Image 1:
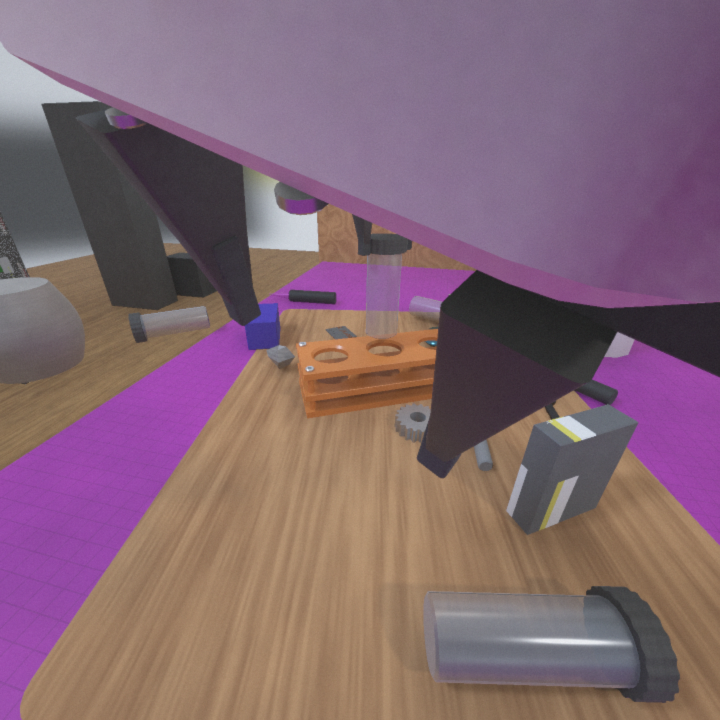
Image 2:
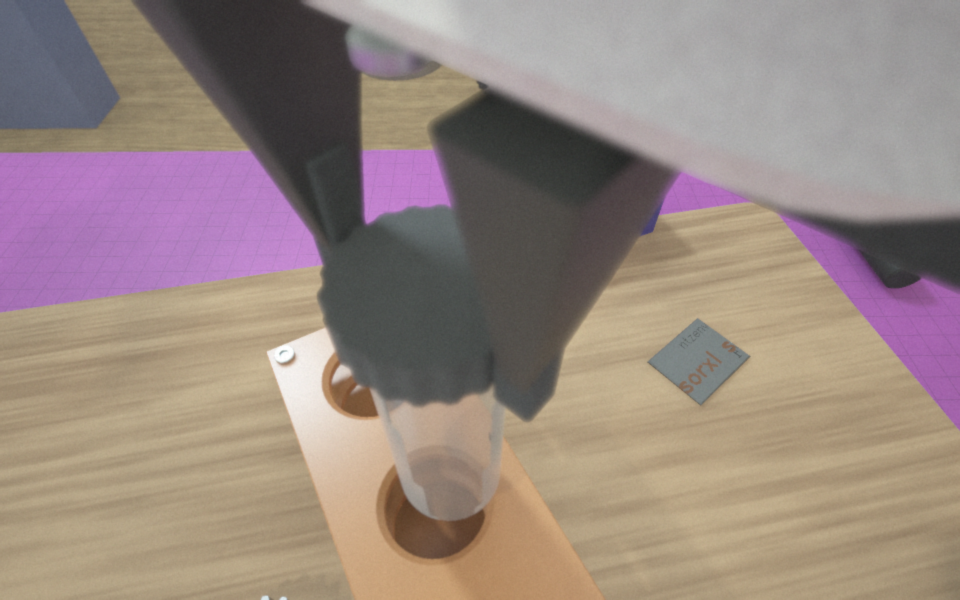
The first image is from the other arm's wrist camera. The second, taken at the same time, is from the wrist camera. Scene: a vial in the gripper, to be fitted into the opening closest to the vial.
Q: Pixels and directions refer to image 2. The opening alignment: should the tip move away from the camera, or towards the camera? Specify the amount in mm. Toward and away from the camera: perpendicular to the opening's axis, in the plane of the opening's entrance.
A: towards, 4 mm

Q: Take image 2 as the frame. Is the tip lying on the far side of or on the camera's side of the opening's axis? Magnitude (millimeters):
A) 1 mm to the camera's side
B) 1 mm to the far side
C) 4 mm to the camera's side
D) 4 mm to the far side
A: D
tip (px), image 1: (381, 333)
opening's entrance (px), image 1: (385, 347)
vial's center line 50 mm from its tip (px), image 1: (383, 276)
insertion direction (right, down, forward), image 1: [-0.01, 0.88, 0.47]
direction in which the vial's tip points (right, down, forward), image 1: [-0.01, 0.88, 0.47]
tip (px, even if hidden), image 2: (450, 470)
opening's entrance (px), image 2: (435, 501)
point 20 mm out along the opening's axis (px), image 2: (430, 475)
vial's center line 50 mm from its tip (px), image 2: (439, 377)
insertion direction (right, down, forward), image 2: [0.00, 0.63, 0.78]
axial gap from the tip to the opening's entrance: 11 mm
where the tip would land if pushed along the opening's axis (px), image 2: (452, 484)
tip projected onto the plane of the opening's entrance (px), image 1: (380, 344)

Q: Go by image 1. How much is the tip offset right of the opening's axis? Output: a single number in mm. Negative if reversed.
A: -4

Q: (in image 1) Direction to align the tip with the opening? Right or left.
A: right
